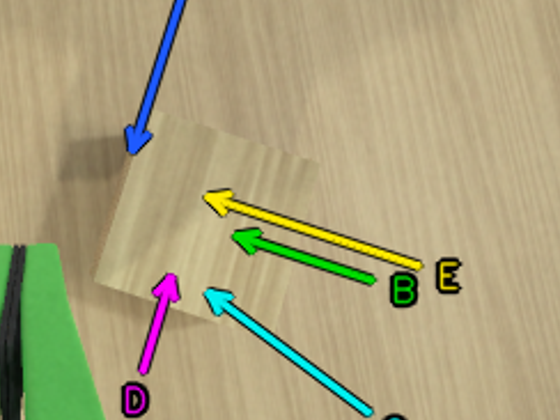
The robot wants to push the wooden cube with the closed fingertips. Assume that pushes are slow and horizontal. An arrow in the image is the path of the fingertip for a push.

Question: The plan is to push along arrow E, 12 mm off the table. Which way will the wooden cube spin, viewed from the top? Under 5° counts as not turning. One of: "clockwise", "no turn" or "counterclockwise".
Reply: counterclockwise
